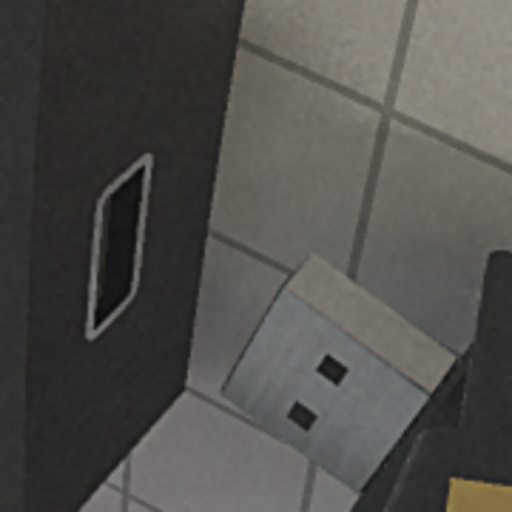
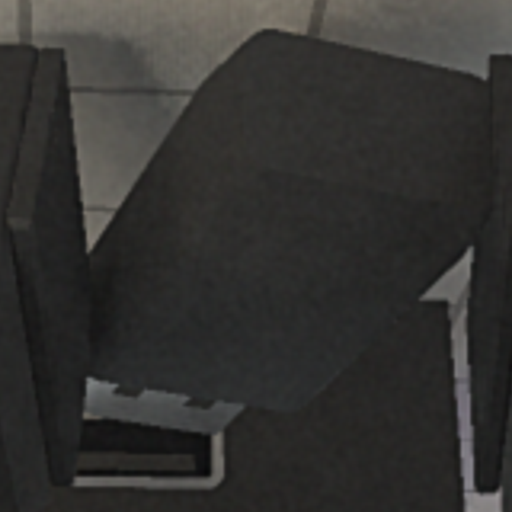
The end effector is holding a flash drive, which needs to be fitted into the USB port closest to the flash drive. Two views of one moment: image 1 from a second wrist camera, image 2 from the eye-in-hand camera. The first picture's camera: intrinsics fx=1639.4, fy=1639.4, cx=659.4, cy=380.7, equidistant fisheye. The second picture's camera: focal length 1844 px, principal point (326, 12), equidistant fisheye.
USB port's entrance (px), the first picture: (117, 248)
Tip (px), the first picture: (263, 323)
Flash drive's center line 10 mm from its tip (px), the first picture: (384, 412)
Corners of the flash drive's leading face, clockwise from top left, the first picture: (312, 249), (248, 357), (216, 394), (280, 285)
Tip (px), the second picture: (141, 395)
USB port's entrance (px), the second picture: (134, 447)
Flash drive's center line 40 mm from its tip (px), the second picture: (356, 143)
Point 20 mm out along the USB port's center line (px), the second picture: (149, 357)
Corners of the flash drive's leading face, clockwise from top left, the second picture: (64, 354), (219, 380), (218, 436), (60, 411)
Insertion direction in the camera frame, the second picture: [-0.15, 0.53, 0.84]
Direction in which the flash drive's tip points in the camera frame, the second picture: [-0.38, 0.52, 0.77]
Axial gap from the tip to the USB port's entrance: 12 mm
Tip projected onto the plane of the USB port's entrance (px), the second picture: (132, 446)
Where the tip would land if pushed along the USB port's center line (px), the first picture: (118, 246)
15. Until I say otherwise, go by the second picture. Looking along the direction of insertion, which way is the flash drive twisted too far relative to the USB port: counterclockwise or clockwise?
clockwise
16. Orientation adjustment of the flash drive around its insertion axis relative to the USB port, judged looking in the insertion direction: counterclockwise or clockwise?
counterclockwise
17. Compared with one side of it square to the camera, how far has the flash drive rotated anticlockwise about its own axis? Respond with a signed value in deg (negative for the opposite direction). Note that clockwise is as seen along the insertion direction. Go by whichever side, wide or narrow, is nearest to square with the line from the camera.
34.2
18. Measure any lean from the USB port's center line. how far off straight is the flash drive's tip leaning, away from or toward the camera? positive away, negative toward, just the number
-3.4°
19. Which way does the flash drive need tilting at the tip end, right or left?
Right
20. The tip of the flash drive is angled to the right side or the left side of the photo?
It is angled to the left side.
